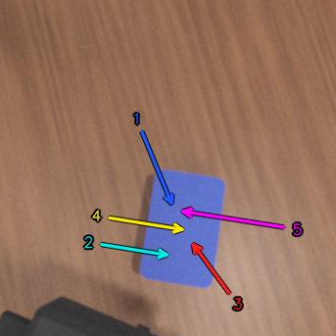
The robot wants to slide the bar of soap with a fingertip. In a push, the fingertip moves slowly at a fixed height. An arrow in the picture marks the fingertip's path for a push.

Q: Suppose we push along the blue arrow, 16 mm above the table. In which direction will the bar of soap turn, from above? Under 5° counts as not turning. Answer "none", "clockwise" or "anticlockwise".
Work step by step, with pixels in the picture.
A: The push goes from (142, 132) to (171, 203).
In the picture, it goes mostly down.
The center of mass is at (181, 228).
The push's line passes through the center of mass.
Pushing down, through the center of mass, slides it with almost no turn.
Answer: none
